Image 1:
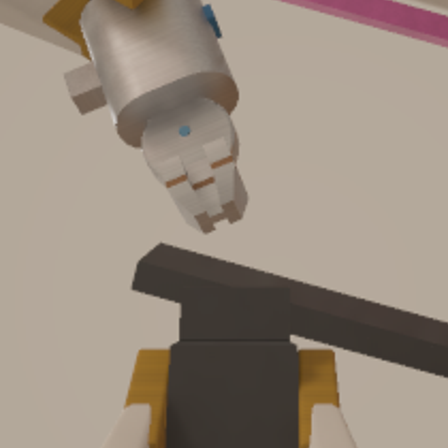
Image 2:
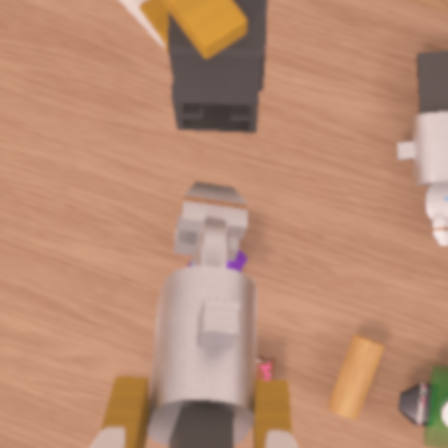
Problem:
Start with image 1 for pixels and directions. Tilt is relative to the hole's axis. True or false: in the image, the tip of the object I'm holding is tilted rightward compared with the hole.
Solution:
True
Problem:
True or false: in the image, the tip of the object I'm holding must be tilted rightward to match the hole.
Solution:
False
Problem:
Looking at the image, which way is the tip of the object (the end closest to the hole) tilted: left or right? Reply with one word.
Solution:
right
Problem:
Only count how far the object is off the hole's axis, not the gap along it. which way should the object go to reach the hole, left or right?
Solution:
right
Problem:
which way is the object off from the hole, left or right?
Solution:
left
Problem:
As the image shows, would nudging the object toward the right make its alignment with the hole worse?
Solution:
No
